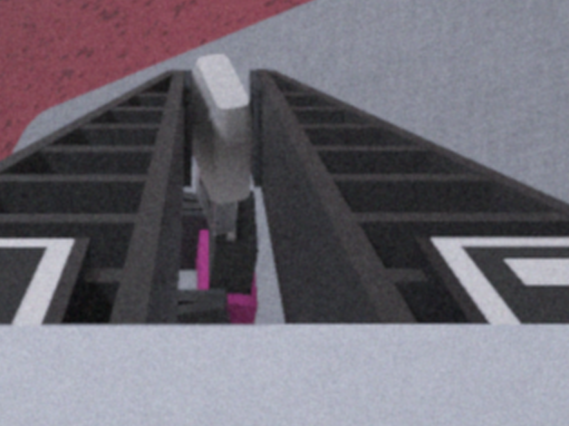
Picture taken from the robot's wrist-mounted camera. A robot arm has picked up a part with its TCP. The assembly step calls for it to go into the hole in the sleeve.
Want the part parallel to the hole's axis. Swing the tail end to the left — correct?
no
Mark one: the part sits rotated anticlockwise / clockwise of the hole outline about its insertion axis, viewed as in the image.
anticlockwise
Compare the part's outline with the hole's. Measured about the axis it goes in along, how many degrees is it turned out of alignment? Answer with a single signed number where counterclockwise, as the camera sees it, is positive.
+17 degrees
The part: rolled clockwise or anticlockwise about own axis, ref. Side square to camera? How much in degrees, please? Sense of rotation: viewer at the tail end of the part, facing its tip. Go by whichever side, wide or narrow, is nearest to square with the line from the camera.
anticlockwise, 20°
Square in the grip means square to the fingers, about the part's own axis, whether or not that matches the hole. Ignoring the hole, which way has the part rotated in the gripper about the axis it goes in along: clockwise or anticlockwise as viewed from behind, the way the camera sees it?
anticlockwise
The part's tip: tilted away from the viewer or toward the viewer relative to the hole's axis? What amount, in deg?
away, 3°
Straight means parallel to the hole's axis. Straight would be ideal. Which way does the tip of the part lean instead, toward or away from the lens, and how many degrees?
Away from the lens, 3°
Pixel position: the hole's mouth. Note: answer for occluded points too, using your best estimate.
(235, 217)
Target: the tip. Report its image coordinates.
(214, 210)
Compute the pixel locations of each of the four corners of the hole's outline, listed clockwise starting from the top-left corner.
(222, 193), (247, 194), (249, 242), (223, 240)
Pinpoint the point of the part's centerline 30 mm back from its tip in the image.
(221, 93)
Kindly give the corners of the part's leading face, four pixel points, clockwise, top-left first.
(195, 190), (216, 186), (235, 231), (212, 236)
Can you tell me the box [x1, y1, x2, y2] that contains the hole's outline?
[222, 193, 249, 242]
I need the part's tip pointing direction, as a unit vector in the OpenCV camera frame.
[-0.03, 0.81, 0.59]
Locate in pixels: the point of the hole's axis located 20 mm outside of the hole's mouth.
(247, 139)
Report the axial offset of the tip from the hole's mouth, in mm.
1 mm
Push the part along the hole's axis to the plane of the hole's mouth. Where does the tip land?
(214, 215)
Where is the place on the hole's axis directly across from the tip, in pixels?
(236, 212)
